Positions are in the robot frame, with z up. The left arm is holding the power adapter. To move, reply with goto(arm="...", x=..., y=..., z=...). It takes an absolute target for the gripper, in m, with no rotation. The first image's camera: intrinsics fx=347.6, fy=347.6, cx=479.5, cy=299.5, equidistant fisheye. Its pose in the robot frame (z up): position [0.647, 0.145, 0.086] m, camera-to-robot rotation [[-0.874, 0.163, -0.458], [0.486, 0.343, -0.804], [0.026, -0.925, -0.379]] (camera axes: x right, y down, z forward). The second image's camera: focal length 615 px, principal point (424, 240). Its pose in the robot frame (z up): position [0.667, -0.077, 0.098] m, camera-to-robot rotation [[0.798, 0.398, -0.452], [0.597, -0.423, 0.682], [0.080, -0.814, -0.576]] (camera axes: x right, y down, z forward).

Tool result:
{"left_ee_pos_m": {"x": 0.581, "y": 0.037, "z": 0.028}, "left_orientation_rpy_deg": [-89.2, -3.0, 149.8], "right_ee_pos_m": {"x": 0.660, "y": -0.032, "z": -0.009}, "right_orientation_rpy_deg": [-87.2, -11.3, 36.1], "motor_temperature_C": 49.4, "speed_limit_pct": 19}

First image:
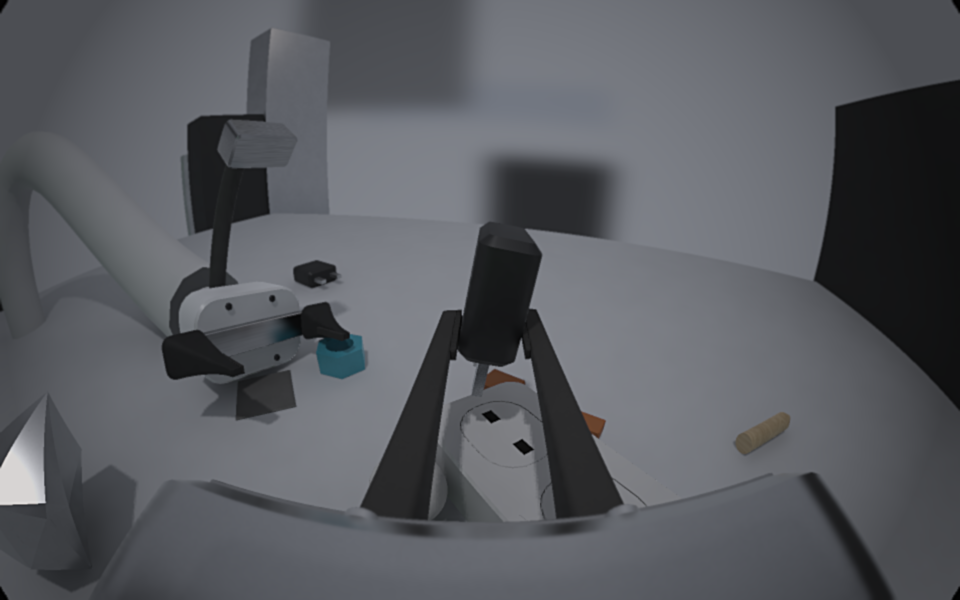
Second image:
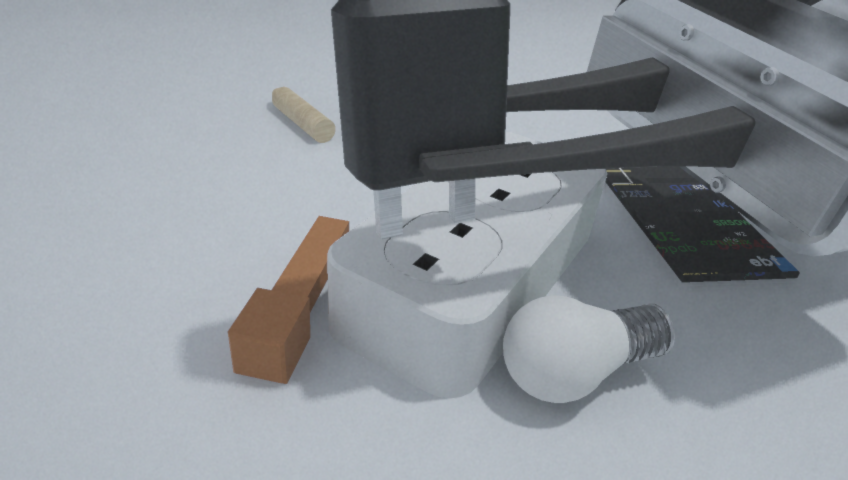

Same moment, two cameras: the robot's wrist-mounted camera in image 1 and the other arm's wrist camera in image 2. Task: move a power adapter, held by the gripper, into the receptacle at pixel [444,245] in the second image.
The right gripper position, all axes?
{"x": 0.660, "y": -0.032, "z": -0.009}
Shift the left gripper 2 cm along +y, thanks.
goto(arm="left", x=0.581, y=0.057, z=0.028)
